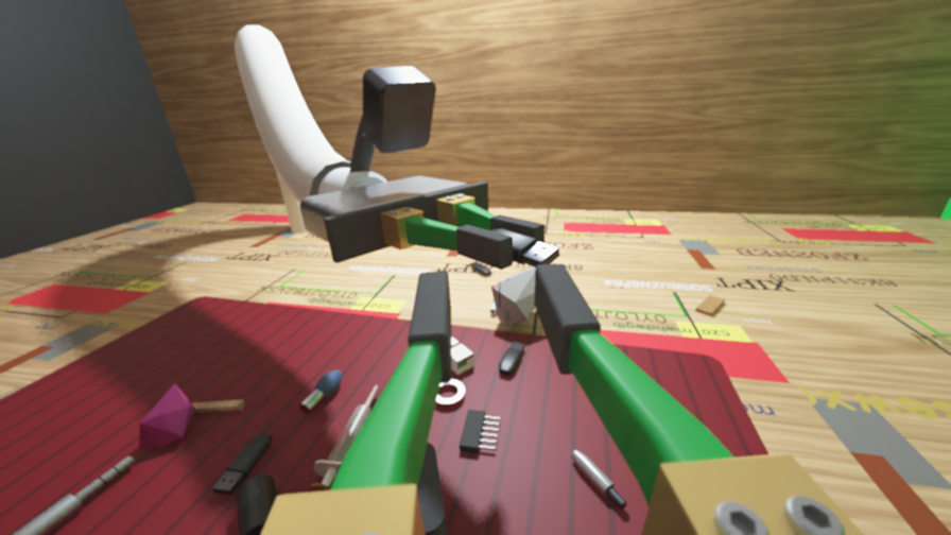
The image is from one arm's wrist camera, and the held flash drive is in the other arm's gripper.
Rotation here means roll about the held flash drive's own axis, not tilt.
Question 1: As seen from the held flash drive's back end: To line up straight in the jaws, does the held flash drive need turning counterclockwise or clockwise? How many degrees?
Counterclockwise, 16°

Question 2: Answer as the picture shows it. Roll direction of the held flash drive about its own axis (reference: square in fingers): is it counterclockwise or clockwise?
Counterclockwise

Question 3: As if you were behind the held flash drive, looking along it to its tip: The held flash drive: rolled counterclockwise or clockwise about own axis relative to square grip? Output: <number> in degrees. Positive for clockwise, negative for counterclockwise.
16

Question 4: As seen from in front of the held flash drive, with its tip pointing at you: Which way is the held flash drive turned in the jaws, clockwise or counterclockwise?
Counterclockwise
